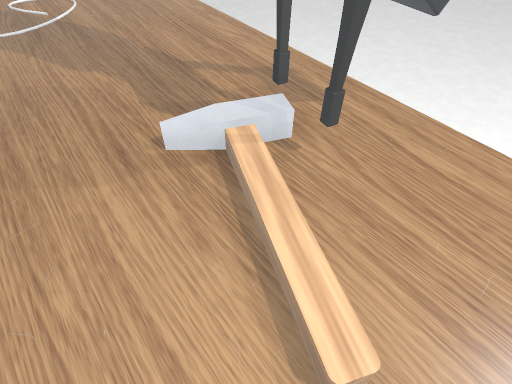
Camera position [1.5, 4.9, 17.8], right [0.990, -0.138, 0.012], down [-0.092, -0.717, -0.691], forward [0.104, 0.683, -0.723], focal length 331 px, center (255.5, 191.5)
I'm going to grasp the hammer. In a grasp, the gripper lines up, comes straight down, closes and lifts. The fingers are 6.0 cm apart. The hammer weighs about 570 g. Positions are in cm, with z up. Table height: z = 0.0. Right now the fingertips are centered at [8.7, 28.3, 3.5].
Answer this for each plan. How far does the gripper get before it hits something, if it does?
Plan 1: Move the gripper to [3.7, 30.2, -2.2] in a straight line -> About 4.9 cm
